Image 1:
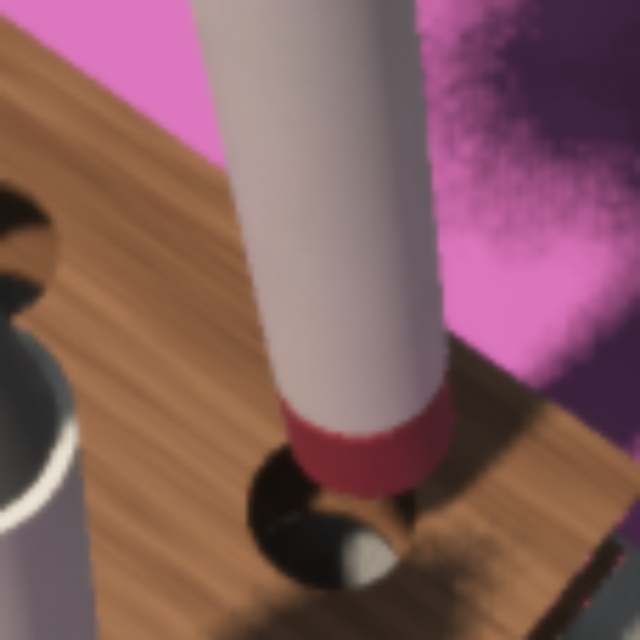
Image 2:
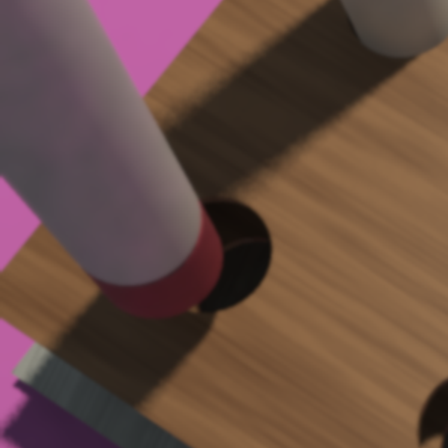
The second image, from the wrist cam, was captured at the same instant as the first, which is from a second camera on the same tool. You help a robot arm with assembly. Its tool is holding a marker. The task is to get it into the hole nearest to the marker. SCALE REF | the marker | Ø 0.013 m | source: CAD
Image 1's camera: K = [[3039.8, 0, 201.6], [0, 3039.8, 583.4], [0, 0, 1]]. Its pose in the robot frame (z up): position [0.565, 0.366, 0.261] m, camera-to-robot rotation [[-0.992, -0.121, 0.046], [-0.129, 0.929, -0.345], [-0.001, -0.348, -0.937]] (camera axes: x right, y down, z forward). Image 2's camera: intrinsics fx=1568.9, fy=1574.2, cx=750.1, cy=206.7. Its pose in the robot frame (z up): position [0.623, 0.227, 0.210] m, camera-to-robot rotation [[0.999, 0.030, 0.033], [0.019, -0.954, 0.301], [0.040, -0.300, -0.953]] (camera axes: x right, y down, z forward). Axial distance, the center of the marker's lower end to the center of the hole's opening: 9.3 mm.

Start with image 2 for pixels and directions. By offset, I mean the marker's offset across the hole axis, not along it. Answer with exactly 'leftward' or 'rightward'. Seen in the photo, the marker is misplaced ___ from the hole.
leftward
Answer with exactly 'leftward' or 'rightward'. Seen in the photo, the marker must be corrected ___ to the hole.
rightward
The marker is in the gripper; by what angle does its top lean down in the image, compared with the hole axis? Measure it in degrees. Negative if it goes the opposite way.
-1
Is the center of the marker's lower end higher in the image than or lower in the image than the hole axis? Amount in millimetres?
lower, 3.6 mm
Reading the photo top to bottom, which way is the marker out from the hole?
Toward the bottom
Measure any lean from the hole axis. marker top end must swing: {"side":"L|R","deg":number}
{"side":"L","deg":6}
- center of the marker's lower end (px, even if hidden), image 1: [370, 425]
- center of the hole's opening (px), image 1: [331, 509]
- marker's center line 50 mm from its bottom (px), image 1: [322, 119]
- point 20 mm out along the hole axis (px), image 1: [342, 409]
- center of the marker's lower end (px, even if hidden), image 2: [161, 262]
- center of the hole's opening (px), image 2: [211, 254]
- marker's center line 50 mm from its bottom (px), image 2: [32, 78]
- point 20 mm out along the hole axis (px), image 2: [155, 200]
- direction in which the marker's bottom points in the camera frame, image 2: [-0.15, 0.32, 0.94]
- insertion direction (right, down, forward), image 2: [-0.04, 0.30, 0.95]
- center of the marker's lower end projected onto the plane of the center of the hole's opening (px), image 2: [187, 284]
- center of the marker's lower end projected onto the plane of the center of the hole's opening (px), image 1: [365, 471]
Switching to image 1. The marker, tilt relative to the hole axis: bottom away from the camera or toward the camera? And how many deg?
away, 2 degrees
